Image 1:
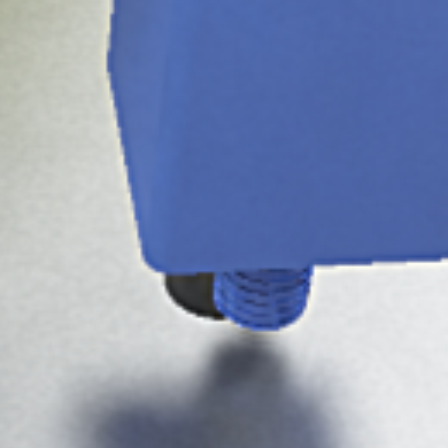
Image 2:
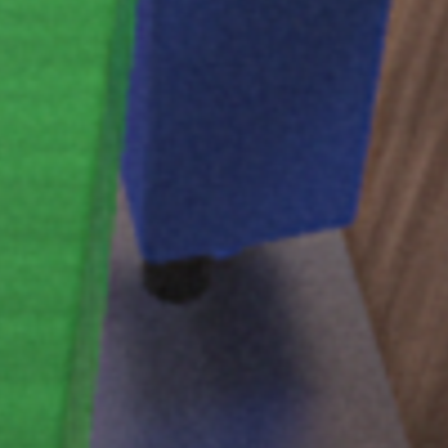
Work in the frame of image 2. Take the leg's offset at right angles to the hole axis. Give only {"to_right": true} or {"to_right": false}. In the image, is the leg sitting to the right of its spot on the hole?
{"to_right": true}
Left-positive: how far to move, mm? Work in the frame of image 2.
4.8 mm
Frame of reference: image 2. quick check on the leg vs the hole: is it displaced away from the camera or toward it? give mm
away from the camera, 4.1 mm
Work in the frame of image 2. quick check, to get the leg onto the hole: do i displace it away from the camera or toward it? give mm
toward the camera, 4.1 mm
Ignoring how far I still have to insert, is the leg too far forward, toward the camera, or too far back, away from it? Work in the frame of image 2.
It's too far back.
